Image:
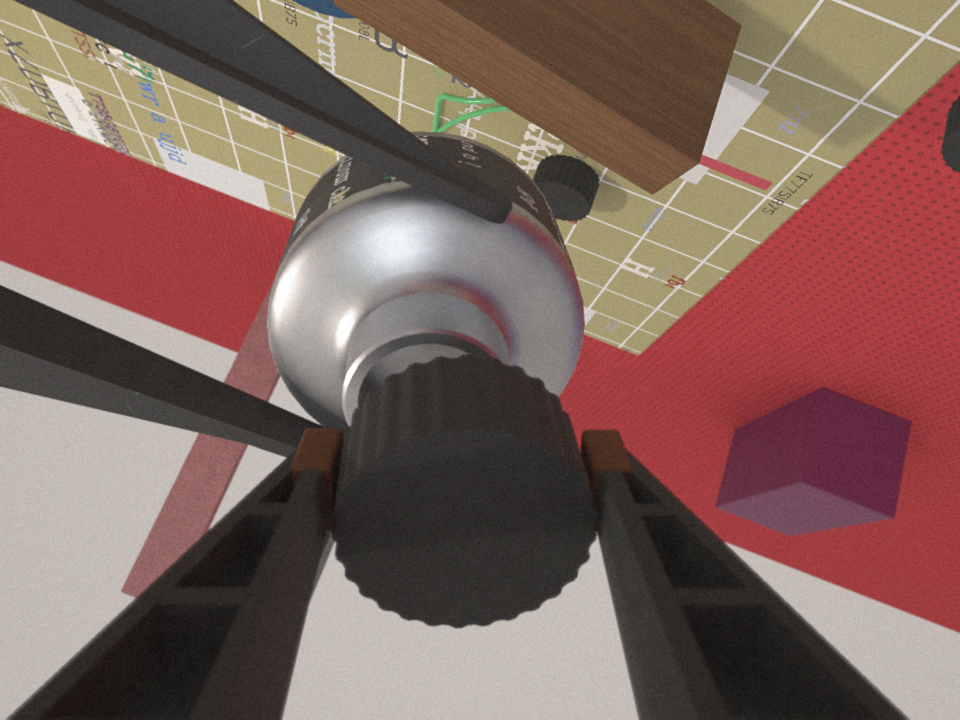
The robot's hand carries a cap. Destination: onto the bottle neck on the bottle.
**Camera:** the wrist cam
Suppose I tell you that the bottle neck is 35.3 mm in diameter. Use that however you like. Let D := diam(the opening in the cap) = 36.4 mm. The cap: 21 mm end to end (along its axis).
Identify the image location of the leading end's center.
(459, 455)
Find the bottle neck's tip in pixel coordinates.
(428, 404)
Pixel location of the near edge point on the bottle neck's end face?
(425, 333)
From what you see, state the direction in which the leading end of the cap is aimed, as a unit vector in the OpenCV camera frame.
[-0.06, -0.51, 0.86]
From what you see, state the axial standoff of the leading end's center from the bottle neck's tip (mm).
20 mm
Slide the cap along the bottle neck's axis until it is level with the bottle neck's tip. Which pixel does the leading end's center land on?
(455, 391)
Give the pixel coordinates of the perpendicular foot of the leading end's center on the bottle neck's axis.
(429, 469)
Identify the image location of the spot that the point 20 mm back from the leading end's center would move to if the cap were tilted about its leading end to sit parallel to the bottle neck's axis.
(464, 535)
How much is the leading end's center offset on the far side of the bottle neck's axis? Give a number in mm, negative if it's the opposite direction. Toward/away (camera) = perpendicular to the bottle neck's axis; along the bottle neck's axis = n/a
-3
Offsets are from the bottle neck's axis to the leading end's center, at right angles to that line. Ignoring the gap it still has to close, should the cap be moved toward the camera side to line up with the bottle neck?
No
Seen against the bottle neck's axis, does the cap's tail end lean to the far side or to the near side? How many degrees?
Near side, 2 degrees
